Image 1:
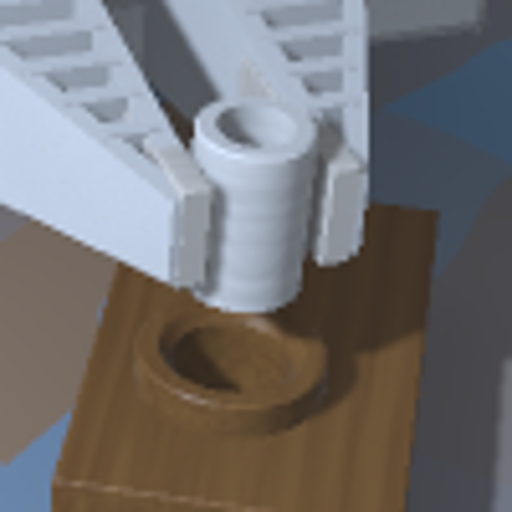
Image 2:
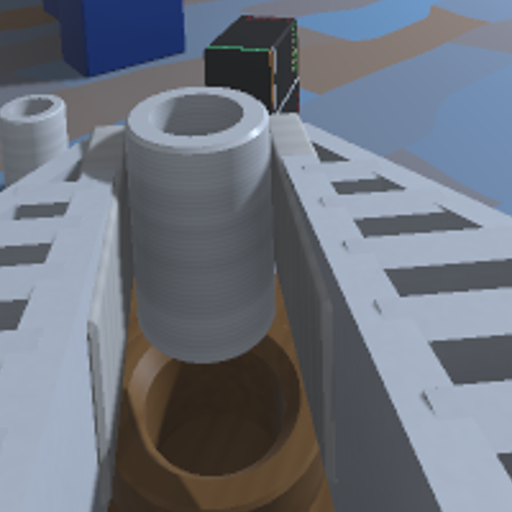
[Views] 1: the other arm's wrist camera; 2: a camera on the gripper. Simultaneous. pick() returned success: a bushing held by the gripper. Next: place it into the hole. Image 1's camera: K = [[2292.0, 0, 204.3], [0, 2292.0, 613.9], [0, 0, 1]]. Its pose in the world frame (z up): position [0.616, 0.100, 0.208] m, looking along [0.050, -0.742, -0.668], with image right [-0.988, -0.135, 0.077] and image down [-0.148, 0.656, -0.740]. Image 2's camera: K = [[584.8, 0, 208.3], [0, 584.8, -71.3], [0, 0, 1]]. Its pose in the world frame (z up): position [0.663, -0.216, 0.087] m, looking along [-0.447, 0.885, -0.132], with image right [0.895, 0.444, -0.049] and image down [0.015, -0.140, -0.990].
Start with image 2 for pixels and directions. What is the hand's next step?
It's lined up and straight, so guide it straight in.
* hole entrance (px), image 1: (232, 348)
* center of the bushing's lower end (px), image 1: (241, 278)
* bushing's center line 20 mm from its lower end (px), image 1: (254, 149)
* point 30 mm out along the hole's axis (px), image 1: (251, 160)
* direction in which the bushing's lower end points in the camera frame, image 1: [-0.08, 0.74, 0.67]
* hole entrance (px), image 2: (213, 388)
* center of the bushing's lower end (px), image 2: (206, 303)
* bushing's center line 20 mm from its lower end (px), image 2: (197, 143)
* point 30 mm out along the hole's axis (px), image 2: (201, 154)
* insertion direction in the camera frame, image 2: [0.05, 0.99, 0.13]
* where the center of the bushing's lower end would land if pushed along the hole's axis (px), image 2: (211, 389)
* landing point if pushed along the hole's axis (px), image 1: (233, 347)
